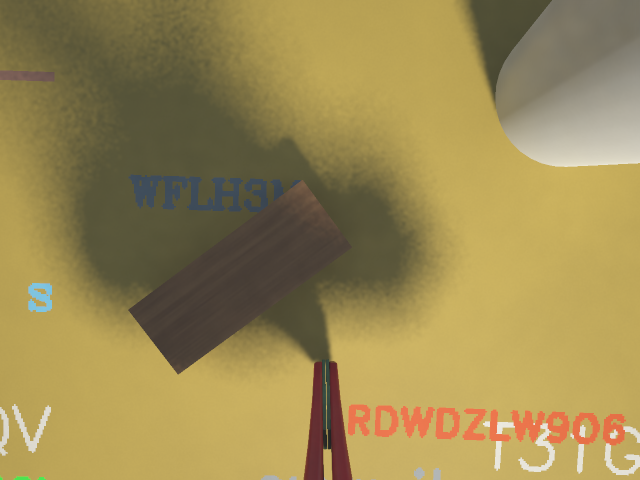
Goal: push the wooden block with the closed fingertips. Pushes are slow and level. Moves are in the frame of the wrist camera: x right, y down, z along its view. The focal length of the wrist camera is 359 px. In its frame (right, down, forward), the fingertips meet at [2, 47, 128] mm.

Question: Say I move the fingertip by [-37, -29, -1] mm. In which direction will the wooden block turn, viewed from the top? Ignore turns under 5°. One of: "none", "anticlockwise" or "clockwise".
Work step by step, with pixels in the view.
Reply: The push goes from [325, 370] to [222, 290].
In the view, it goes mostly left.
The center of mass is at [245, 274].
The push's line passes below the center of mass.
Pushing left, below the center of mass, turns it clockwise.
Answer: clockwise

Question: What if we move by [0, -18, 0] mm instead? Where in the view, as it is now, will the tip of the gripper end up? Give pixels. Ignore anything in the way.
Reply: [325, 320]
